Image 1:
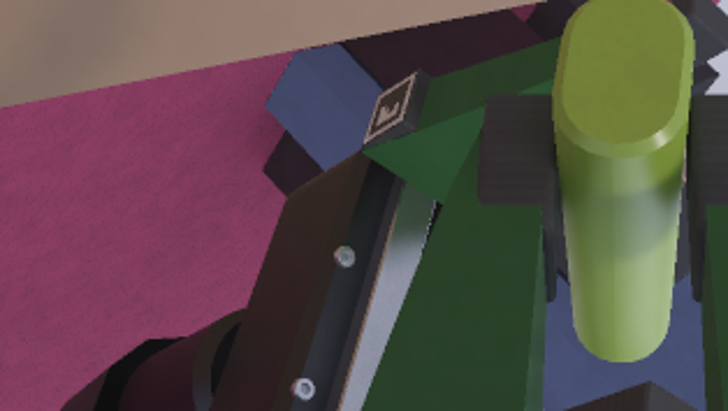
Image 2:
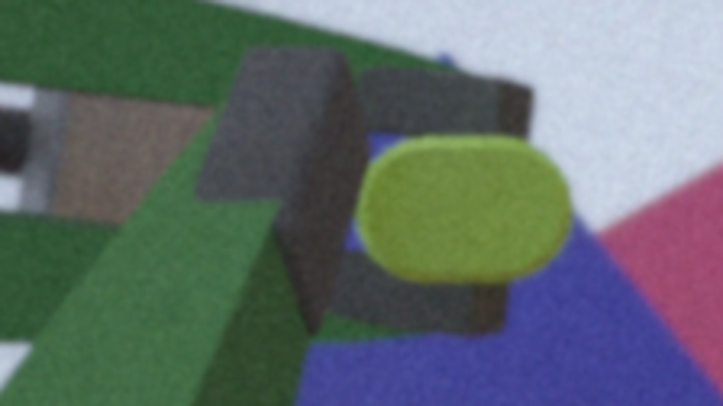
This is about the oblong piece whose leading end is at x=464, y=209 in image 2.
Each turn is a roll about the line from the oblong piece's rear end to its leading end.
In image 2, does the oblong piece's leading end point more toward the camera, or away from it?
toward
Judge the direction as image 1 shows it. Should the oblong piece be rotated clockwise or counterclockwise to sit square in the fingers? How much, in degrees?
7° counterclockwise
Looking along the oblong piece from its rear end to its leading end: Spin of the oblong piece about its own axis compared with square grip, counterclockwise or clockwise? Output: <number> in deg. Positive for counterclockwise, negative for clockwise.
-7
